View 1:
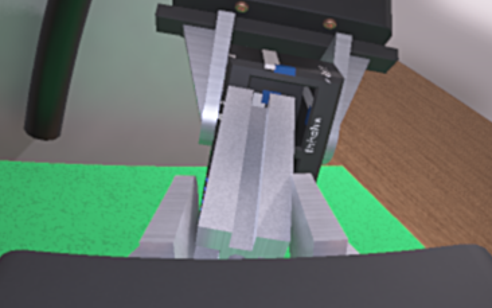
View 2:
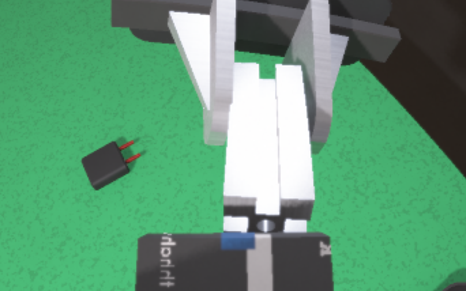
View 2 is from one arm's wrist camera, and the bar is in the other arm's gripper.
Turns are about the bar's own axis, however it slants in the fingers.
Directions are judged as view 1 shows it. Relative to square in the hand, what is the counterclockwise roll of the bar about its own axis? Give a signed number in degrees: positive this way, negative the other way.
-9

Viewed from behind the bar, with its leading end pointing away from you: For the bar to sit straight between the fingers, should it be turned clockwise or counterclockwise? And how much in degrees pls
Counterclockwise, 9 deg

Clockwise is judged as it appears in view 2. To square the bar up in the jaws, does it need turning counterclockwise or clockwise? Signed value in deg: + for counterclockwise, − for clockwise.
-9

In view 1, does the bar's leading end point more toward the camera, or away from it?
Away
